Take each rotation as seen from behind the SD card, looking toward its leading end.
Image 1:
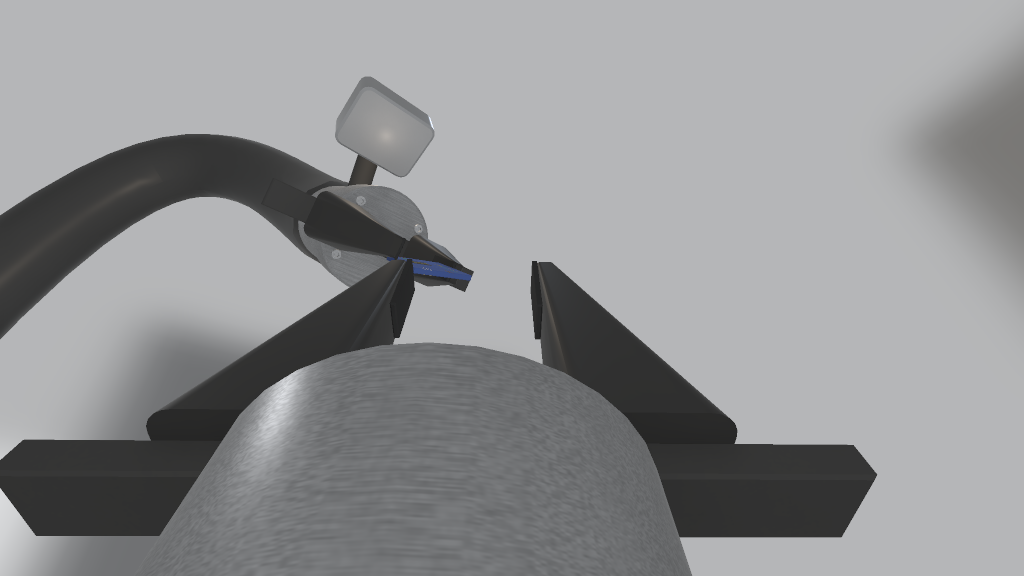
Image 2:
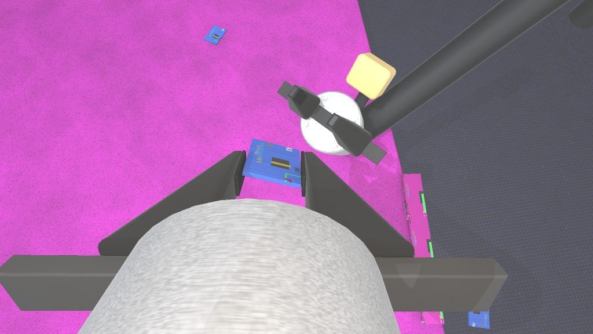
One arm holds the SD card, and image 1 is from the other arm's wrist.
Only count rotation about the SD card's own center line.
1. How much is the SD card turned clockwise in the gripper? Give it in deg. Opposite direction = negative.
15
